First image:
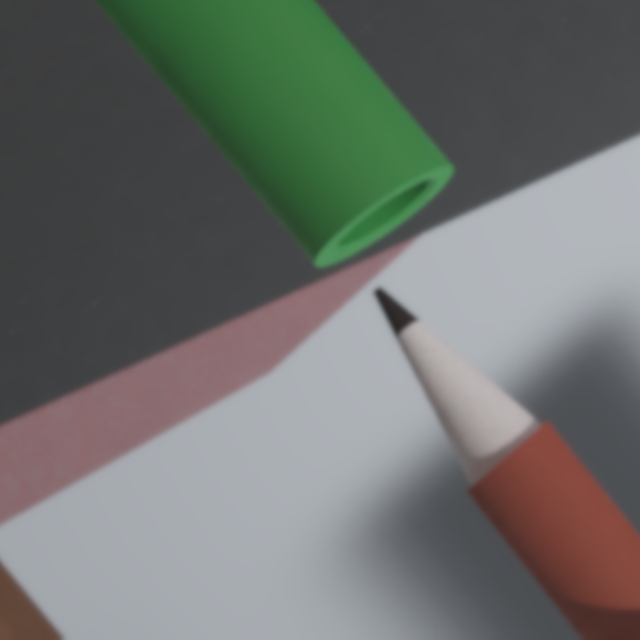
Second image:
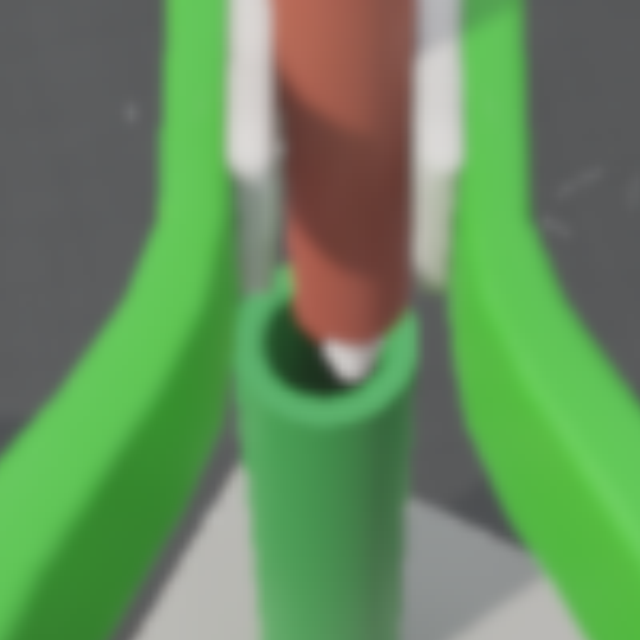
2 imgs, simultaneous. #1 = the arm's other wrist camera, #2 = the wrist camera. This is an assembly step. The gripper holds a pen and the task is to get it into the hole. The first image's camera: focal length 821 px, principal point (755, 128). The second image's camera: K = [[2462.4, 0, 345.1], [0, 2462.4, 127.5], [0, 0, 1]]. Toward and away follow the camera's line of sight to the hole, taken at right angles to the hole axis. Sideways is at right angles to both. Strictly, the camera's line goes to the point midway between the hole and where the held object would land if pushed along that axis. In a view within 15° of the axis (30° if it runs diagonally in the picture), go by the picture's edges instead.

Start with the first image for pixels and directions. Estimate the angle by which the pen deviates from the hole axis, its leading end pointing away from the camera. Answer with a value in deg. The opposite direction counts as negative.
5

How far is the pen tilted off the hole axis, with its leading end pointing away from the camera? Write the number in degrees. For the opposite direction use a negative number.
5

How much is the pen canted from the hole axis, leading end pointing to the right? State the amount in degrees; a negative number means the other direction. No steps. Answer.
1

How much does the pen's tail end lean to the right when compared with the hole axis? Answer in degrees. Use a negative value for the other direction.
-1

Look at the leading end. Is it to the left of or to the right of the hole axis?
left

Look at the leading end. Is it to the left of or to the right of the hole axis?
left

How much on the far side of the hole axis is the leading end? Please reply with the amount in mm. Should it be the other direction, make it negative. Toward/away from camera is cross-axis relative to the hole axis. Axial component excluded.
-5.0
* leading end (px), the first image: (376, 289)
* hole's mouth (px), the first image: (387, 215)
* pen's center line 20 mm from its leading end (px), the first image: (521, 472)
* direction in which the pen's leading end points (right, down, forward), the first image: [-0.65, -0.75, 0.10]
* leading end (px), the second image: (355, 382)
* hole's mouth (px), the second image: (325, 340)
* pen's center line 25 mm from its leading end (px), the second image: (351, 254)
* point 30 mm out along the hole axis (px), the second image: (322, 148)
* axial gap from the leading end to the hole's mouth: 5.6 mm
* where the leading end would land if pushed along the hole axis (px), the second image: (355, 413)
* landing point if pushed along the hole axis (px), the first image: (334, 239)

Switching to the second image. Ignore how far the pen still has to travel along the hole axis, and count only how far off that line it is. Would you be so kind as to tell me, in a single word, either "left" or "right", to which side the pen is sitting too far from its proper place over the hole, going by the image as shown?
right
